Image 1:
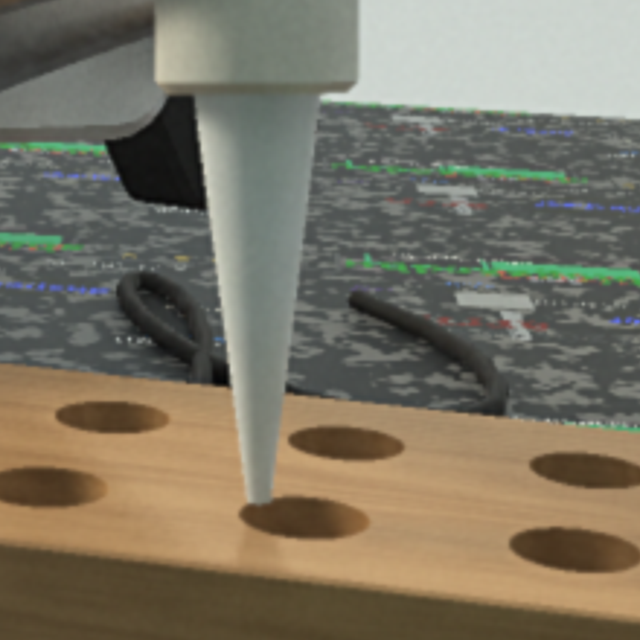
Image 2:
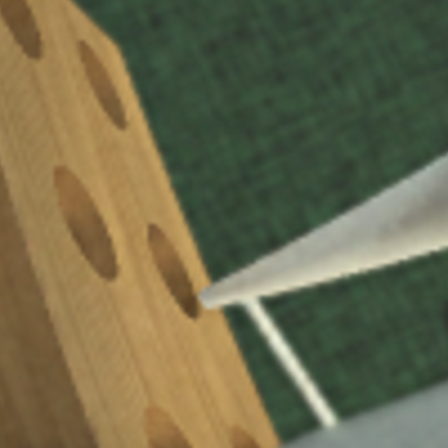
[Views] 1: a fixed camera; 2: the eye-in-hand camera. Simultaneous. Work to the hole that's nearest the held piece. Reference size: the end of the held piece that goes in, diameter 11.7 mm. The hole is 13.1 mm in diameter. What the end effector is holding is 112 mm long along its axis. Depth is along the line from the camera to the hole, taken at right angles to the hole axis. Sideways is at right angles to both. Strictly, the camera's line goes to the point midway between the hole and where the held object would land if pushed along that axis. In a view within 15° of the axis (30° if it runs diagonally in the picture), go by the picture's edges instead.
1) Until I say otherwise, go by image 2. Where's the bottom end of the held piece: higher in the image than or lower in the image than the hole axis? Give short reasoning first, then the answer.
Tip at [204, 300], hole at [173, 271]
Gap along the axis ≈ 1.7 mm
Pushed straight in, it lands at [191, 305]
Its miss has a component of 38.5 px toward the bottom of the picture
Scale that way ≈ 8.23 px/mm
Offset = 38.5 / 8.23 = 4.7 mm
=> Lower
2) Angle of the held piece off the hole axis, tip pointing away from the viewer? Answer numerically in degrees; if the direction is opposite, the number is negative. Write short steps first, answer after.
If it were straight, the held piece would be seen about 77° from end-on
It's seen about 71° from end-on
Its rear end leans 77 - 71 = 6° toward the viewer, so its tip points away from the viewer
=> 6
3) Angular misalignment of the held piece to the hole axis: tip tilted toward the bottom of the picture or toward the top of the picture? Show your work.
Tip at [204, 300]
20 mm back along its center line: [358, 240]
If it were straight, that would be at [357, 231]
The difference has a component of 8.7 px toward the bottom of the picture
At about 8.36 px/mm, that's 8.7 / 8.36 = 1.0 mm
Its rear end leans asin(1.0 / 20) = 3° that way, so its tip points toward the top of the picture
=> Up
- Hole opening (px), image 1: [304, 517]
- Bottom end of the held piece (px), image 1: [259, 501]
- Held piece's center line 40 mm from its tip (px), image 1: [257, 70]
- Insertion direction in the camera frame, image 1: [-0.05, 0.90, 0.44]
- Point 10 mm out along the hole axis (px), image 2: [249, 238]
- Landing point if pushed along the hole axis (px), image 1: [258, 518]
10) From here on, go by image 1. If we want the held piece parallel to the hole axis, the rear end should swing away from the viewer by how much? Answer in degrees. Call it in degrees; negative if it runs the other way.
-6
